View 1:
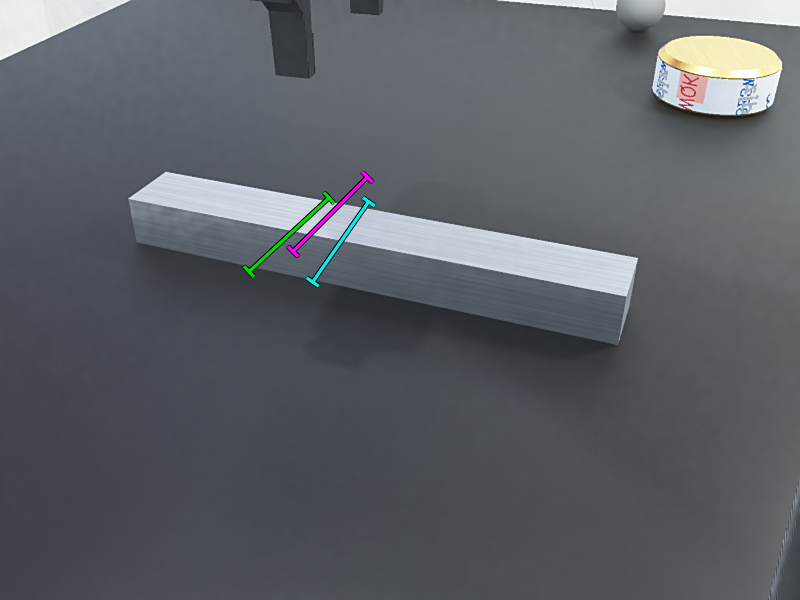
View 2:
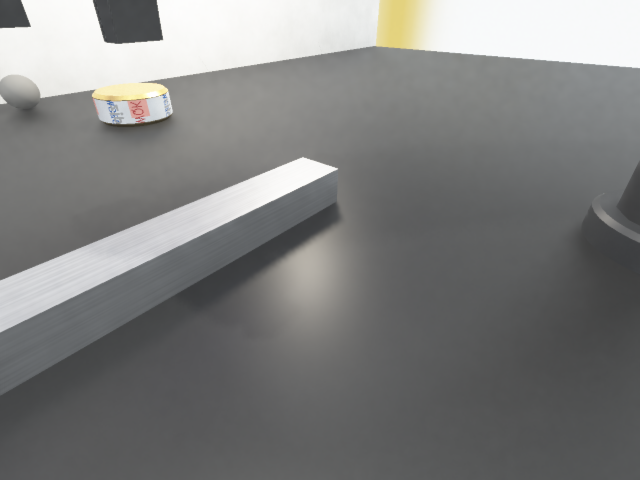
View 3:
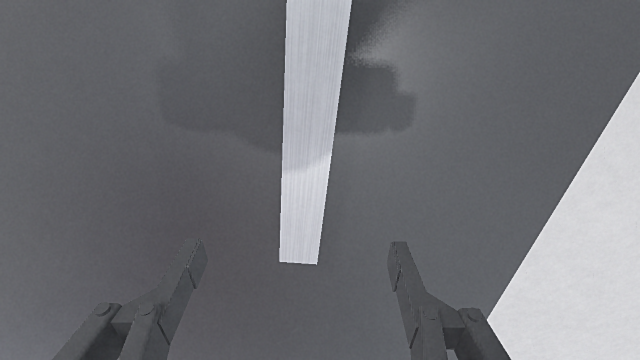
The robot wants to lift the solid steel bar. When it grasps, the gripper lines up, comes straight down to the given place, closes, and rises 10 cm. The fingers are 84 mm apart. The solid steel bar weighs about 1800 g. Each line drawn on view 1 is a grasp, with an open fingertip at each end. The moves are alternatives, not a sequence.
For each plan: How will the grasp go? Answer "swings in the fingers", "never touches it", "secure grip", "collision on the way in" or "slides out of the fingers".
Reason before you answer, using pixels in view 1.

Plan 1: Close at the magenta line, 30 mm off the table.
Open fingertips: (293, 251) and (367, 177)
Way in: clear.
Between the pads: nothing. They close 4 mm short of it.
Answer: never touches it

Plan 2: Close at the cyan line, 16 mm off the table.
Open fingertips: (312, 282) and (368, 201)
Way in: clear.
The fingers overlap it by 10 mm from their tips.
Width at the pads: 35 mm
Once gripped, the pads press on it about 5° from head-on.
Weight: about 1800 g
Center of mass: (368, 249), 14 mm horizontally from the middle of where it's gripped
That's more twist than the pads can resist.
Answer: swings in the fingers
